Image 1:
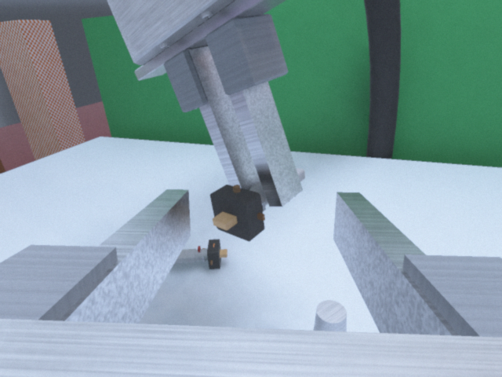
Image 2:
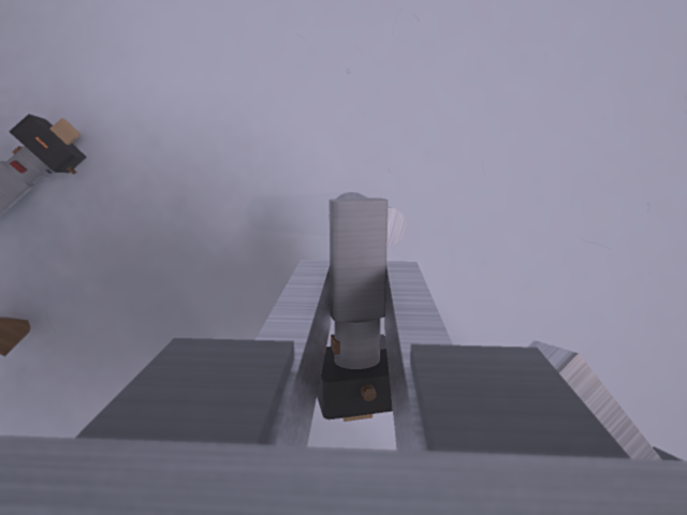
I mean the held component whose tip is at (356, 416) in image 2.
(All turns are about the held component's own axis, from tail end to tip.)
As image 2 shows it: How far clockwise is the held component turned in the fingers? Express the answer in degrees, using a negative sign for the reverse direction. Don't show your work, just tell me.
-16
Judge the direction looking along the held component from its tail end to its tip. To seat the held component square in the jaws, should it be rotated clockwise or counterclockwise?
Clockwise
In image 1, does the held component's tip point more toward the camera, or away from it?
Toward
